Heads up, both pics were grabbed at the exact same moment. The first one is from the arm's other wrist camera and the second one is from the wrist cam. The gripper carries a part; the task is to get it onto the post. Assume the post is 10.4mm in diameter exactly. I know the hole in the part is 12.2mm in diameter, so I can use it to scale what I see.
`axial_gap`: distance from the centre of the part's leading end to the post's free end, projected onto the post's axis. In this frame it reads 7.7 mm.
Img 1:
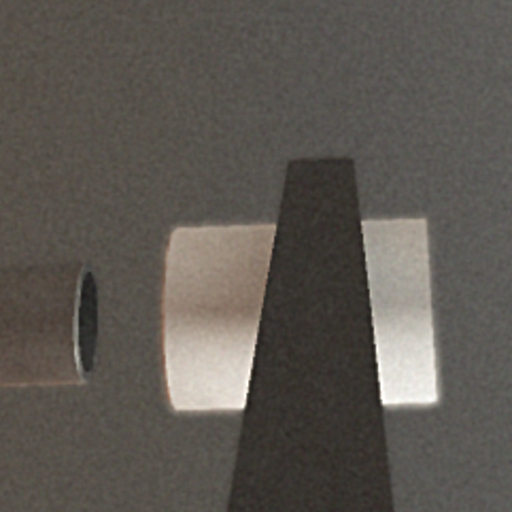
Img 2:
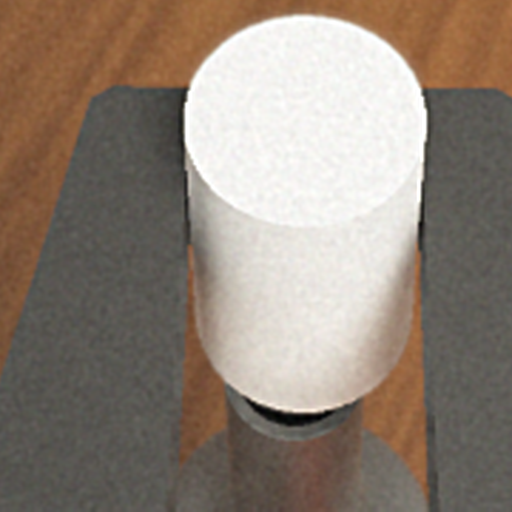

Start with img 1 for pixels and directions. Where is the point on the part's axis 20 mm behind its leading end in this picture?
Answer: (395, 309)
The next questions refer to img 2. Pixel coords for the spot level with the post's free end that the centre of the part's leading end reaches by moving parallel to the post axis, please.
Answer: (303, 362)
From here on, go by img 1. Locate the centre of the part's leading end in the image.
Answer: (174, 317)
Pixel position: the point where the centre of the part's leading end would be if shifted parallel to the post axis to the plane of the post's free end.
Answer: (90, 320)
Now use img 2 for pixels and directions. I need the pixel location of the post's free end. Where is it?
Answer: (294, 369)
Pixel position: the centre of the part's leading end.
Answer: (303, 307)
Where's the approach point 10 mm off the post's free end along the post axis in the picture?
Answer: (294, 296)
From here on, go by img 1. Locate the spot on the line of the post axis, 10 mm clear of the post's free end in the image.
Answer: (198, 317)
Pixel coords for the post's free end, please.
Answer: (88, 321)
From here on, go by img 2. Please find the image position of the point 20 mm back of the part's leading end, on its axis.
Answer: (304, 145)
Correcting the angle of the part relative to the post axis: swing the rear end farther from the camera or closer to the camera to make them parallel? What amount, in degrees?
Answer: 0°
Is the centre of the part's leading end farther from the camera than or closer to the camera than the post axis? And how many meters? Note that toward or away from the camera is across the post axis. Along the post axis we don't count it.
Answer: farther, 0.0005 m
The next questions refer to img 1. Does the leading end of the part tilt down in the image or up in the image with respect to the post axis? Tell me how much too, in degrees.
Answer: 0°
